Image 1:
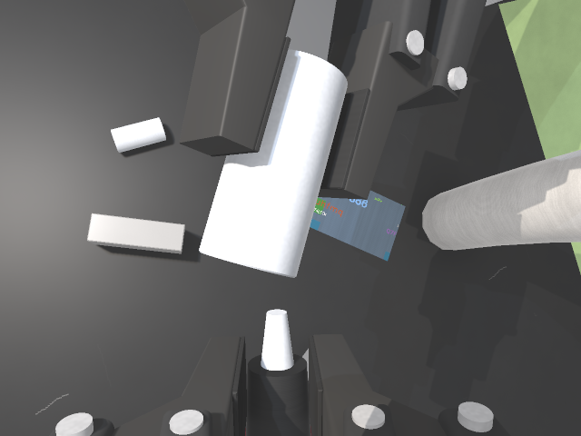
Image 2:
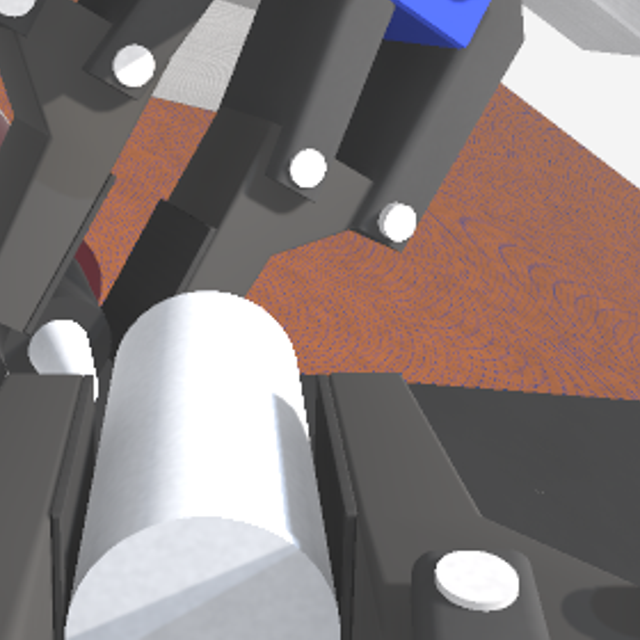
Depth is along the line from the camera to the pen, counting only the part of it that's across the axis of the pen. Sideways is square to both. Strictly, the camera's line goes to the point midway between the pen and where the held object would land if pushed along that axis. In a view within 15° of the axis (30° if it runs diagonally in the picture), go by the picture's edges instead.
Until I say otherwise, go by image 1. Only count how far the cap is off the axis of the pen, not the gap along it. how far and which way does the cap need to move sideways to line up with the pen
5.6 mm right

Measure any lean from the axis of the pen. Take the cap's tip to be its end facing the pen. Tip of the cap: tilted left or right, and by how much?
Left by 16.5°

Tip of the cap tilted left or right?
Left

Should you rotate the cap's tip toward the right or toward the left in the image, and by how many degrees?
Toward the right, 16.5°

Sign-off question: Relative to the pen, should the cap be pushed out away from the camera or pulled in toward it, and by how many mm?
Out away from the camera, 10.5 mm

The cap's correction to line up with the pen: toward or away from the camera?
Away

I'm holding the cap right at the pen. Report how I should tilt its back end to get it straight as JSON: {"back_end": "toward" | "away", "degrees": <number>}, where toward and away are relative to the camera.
{"back_end": "toward", "degrees": 9.5}

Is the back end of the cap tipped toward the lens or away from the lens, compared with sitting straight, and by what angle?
Away from the lens, 9.5°

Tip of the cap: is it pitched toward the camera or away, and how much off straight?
Toward, 9.5°
